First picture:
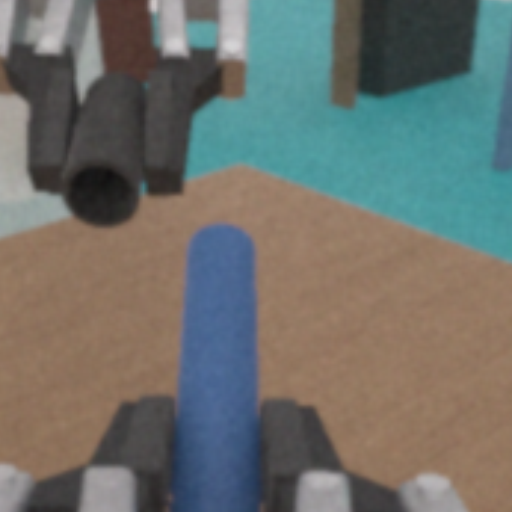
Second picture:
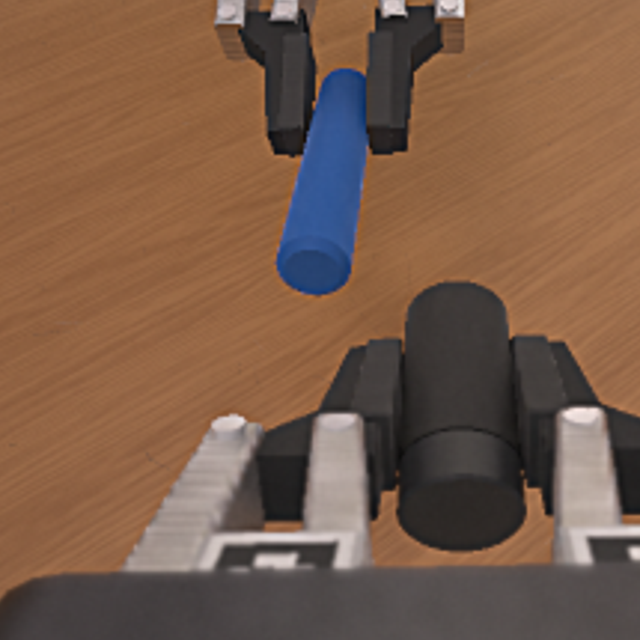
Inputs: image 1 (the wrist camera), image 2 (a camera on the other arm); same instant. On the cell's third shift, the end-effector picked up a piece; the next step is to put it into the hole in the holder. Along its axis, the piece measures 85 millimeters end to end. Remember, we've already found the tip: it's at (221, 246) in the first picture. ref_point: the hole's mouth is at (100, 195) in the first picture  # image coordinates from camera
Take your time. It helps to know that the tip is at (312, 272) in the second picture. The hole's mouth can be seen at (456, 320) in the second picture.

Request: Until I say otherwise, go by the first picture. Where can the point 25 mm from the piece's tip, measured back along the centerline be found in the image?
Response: (219, 320)
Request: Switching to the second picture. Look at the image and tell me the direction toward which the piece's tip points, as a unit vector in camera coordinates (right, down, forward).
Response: [0.00, 0.66, -0.75]
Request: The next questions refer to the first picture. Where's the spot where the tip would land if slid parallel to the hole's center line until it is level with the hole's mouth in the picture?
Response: (222, 202)
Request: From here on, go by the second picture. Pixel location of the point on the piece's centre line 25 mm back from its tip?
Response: (325, 206)
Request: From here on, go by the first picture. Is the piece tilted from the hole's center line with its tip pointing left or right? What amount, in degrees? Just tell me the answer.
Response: 0°
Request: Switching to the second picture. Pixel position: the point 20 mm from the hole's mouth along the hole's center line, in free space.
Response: (455, 257)
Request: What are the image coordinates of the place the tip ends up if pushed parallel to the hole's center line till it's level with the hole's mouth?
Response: (301, 329)
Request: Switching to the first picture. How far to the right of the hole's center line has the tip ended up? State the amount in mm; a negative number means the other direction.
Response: 29.7
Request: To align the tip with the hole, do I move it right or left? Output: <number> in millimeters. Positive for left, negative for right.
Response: 29.7
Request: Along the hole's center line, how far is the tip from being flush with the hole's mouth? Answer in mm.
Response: 17.9 mm
